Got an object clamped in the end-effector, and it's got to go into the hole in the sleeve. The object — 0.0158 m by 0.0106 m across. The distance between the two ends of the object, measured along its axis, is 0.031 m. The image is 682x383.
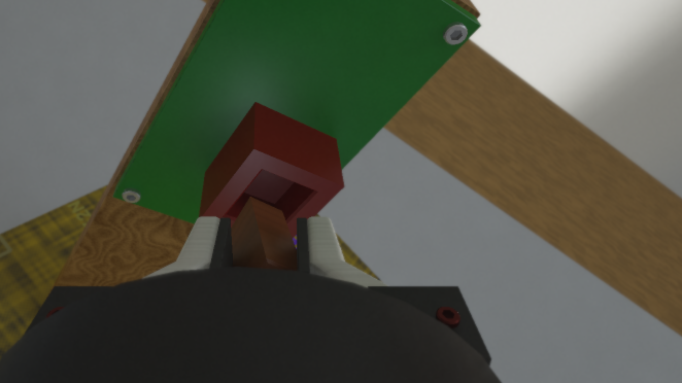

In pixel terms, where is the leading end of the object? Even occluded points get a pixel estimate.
[252, 224]
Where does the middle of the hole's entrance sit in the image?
[269, 204]
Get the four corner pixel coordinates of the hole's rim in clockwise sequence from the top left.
[262, 171], [314, 192], [275, 233], [225, 216]
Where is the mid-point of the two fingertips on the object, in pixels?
[264, 255]
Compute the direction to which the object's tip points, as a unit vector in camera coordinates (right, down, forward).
[-0.20, -0.33, 0.92]
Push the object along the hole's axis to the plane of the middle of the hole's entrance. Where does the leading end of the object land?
[252, 196]
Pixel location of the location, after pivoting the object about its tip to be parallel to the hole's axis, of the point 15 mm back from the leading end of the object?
[250, 270]
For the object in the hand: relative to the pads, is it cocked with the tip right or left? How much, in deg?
11.3° left
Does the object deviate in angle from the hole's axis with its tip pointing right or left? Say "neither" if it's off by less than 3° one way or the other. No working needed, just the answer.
Left
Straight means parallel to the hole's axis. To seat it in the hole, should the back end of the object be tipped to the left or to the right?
left
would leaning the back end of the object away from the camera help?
yes
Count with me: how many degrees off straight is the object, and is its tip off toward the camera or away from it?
21.2 degrees, away from the camera.
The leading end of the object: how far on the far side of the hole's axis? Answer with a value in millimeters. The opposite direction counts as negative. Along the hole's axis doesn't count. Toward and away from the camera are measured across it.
-3.7
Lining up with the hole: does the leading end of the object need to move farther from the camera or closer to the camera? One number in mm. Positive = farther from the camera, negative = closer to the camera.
3.7
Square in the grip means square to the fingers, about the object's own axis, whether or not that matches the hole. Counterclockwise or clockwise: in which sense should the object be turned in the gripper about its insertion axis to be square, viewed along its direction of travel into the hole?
Counterclockwise
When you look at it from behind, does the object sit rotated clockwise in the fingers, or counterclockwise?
clockwise
